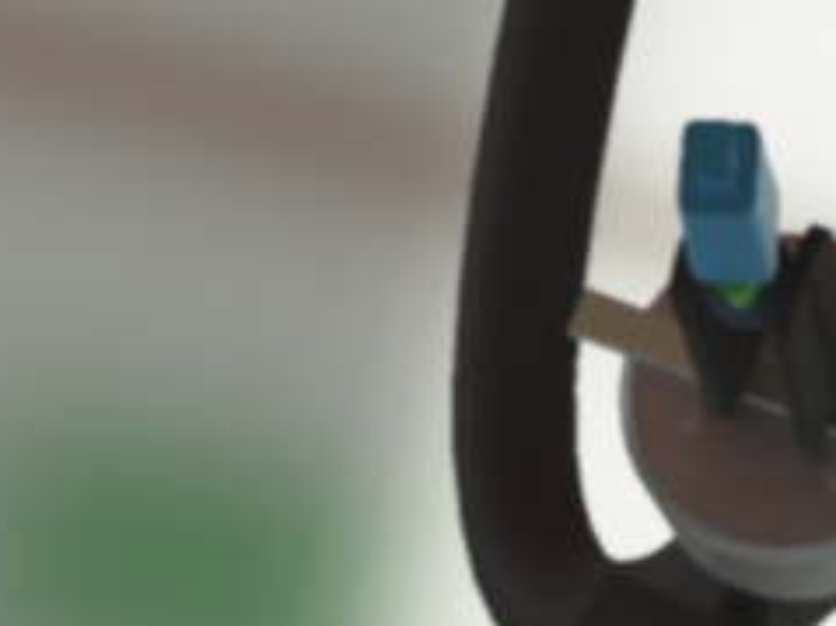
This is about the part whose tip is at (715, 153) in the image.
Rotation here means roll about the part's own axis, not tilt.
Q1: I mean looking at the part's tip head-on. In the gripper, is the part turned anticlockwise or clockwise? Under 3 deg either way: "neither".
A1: anticlockwise
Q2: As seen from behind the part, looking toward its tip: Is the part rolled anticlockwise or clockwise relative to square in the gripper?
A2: clockwise
